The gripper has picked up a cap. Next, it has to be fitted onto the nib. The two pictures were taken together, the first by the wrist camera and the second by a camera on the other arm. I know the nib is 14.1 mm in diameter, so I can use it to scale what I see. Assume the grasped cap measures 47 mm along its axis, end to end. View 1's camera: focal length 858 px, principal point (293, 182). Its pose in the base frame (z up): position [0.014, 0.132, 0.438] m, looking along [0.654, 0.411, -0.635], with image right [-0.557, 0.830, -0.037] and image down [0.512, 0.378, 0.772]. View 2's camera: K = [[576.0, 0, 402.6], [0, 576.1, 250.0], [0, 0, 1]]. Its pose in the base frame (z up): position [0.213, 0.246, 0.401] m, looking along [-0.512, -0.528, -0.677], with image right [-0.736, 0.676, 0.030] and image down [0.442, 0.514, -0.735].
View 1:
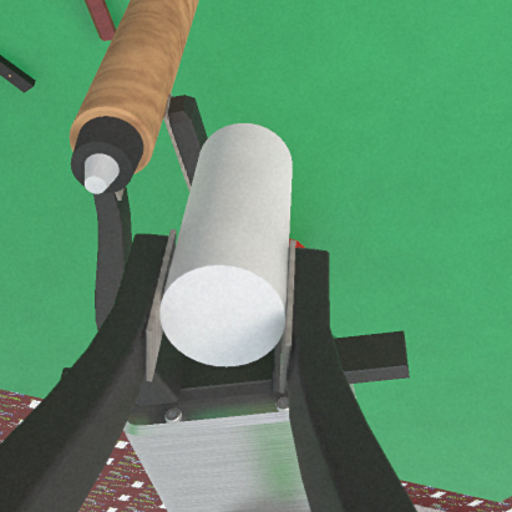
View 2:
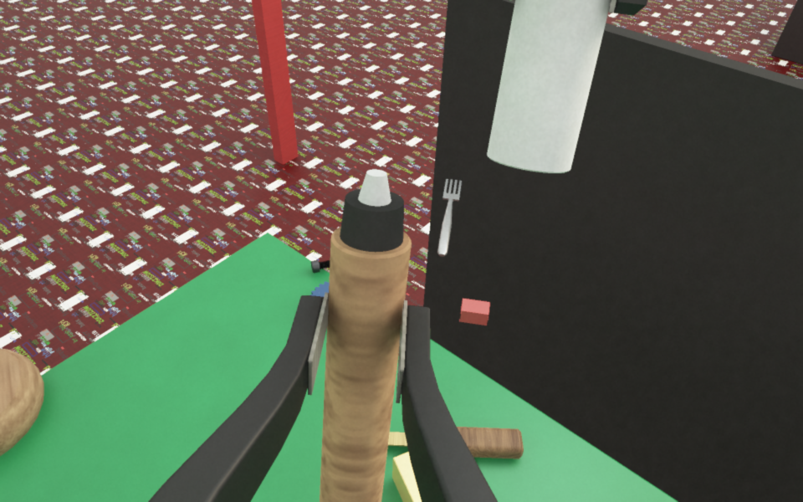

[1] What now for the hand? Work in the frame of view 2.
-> Swing the cap's rear end 6° towards the camera, pivoting on its leading end. Move the cap 31.2 mm left and 5.8 mm towards the camera. Then slide it straight on.
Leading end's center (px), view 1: (245, 165)
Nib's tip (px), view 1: (95, 185)
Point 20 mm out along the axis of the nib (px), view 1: (70, 248)
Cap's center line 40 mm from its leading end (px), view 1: (226, 289)
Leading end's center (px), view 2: (528, 162)
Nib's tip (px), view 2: (376, 173)
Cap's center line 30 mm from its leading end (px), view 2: (560, 10)
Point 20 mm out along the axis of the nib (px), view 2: (384, 75)
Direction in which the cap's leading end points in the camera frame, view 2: [-0.13, 0.92, 0.36]
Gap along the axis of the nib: 4.7 mm
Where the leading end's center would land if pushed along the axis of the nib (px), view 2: (523, 183)
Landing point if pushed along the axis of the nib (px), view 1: (247, 151)

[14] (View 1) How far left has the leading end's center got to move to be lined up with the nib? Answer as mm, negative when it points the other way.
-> 26.8
